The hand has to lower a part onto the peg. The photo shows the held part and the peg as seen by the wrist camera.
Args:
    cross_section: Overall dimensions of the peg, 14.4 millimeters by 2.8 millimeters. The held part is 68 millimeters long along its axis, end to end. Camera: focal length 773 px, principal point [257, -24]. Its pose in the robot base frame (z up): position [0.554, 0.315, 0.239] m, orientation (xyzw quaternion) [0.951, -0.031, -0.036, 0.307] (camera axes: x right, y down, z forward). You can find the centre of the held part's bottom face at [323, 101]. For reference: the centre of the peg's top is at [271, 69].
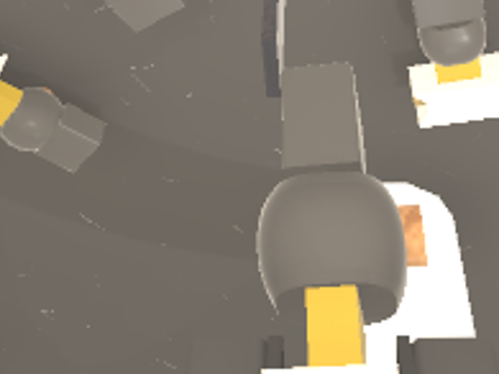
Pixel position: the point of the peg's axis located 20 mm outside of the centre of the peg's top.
[267, 152]
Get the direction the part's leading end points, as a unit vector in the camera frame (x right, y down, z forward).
[0.00, -0.74, 0.67]
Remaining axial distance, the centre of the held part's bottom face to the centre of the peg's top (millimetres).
3.2 mm
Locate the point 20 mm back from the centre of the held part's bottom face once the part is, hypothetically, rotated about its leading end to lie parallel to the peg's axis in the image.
[326, 188]
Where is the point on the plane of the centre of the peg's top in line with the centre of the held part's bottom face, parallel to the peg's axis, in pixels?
[323, 89]
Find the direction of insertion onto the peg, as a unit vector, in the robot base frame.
[0.00, 0.00, -1.00]
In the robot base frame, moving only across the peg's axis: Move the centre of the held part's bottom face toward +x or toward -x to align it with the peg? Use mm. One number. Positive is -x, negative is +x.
9.4
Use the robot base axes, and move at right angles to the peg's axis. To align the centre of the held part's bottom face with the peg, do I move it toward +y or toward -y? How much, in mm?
5.4 mm +y
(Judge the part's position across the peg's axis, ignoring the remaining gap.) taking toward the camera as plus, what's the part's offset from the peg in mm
-4.8 mm
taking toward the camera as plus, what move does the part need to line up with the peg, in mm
+4.8 mm
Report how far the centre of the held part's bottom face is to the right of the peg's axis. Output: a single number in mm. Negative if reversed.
9.7
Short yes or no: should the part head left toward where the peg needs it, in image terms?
Yes
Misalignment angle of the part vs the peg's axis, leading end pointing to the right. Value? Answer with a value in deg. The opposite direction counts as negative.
-2
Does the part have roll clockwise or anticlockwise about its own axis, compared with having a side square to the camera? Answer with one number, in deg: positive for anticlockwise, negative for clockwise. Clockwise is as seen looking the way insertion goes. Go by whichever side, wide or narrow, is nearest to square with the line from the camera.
5
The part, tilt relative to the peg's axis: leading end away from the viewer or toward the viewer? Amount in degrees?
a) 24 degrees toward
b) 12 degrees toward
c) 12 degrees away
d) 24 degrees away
b
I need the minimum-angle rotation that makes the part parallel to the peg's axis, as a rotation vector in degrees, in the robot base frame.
[-12, -2, 0]
